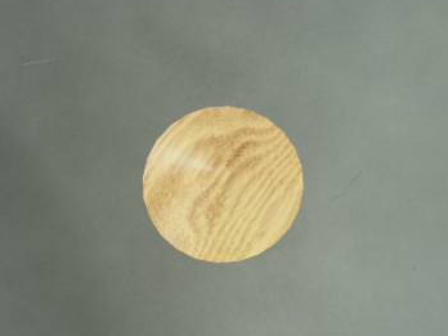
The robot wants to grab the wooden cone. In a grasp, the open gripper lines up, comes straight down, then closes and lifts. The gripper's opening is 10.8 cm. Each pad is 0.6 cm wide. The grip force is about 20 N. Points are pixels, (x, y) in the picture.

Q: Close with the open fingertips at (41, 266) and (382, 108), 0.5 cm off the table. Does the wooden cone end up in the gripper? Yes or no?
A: No
